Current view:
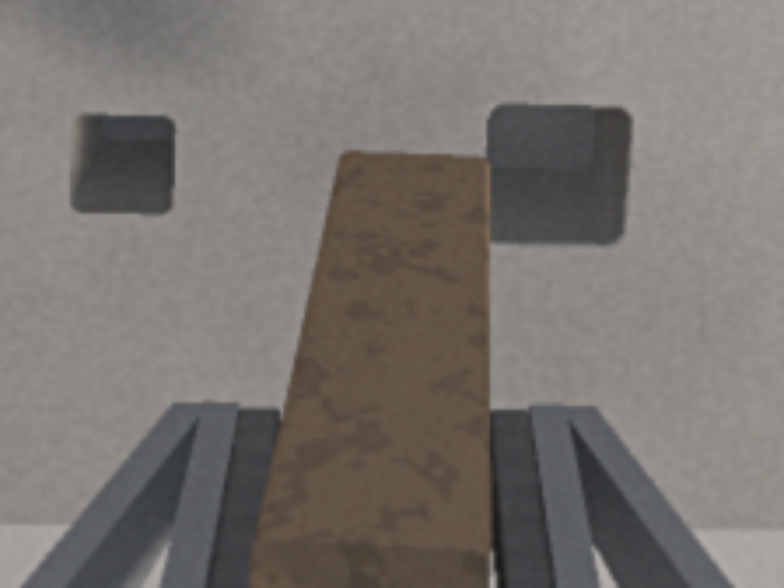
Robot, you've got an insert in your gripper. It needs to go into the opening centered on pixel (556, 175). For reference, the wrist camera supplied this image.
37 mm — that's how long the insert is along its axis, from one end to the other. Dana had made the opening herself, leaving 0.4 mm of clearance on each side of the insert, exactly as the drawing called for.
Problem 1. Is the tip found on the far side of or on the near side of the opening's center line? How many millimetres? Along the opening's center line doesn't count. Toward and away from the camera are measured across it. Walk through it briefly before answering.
Tip at (412, 223), opening at (556, 175)
Gap along the axis ≈ 12.1 mm
Pushed straight in, it lands at (405, 154)
Its miss has a component of 55.7 px to the near side
Scale that way ≈ 12.31 px/mm
Offset = 55.7 / 12.31 = 4.5 mm
So: near side, 4.5 mm
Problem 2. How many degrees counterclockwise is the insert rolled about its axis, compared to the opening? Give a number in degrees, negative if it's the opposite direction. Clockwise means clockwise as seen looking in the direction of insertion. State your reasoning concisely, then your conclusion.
Across its tip, its midline runs from (337, 220) to (488, 226)
Matched to the opening, that would run from (337, 218) to (488, 228)
So it's rolled about 2° counterclockwise
So: 2
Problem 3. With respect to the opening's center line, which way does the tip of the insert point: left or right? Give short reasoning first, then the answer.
Tip at (412, 223)
30 mm back along its center line: (380, 532)
If it were straight, that would be at (440, 497)
The difference has a component of 66.5 px left
At about 20.69 px/mm, that's 66.5 / 20.69 = 3.2 mm
Its back end leans asin(3.2 / 30) = 6° that way, so its tip points right
So: right
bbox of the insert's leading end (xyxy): [336, 150, 490, 296]
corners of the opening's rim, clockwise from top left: (488, 103), (632, 107), (622, 245), (480, 242)
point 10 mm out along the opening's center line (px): (576, 233)
